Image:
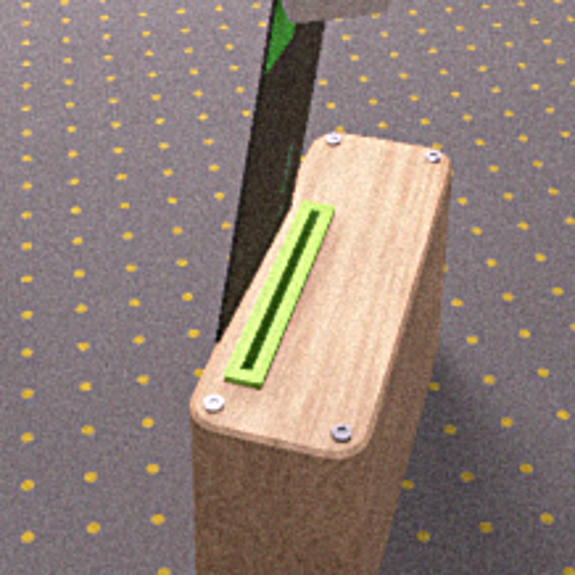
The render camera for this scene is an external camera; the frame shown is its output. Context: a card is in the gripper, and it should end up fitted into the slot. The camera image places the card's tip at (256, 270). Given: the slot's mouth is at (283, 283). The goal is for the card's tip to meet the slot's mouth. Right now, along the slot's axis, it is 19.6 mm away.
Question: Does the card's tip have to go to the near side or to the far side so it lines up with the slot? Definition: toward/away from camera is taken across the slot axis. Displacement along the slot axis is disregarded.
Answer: Far side
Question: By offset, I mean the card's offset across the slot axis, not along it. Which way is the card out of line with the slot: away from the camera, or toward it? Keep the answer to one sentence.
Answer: It is out of line toward the camera.
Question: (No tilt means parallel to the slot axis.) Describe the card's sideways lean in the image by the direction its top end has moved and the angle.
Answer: Right, 9°
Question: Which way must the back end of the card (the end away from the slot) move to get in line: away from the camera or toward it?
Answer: Toward it
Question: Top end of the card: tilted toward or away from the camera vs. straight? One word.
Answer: away
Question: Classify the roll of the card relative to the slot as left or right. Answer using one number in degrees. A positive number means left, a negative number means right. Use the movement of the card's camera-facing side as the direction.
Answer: -1
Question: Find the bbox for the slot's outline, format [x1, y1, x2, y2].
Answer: [239, 208, 321, 371]
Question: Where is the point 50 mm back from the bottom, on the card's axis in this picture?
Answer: (295, 51)
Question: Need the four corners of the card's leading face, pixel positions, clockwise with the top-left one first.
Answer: (286, 211), (290, 212), (221, 341), (216, 339)
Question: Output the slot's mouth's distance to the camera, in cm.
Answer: 31.0 cm
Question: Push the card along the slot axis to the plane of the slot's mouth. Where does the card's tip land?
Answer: (256, 342)
